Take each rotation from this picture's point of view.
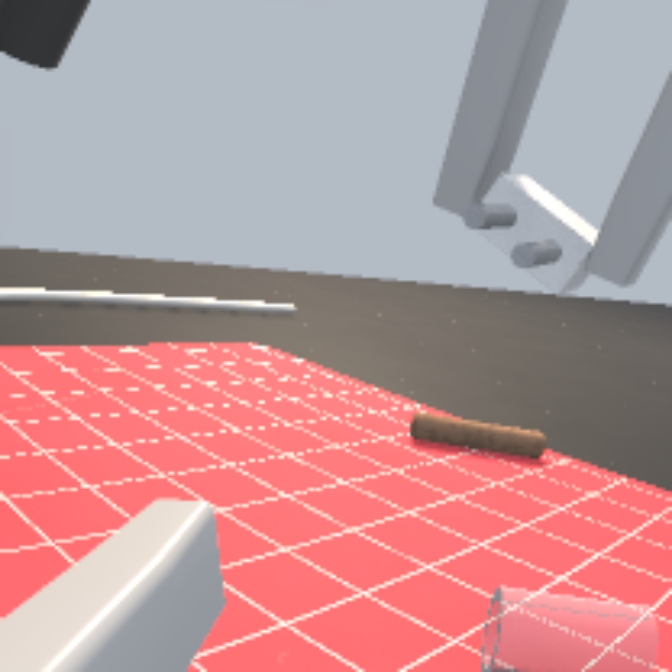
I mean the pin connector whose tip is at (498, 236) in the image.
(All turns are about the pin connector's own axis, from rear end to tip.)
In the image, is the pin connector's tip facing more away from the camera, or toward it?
toward
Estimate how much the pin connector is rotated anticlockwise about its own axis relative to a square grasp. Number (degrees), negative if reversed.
-15
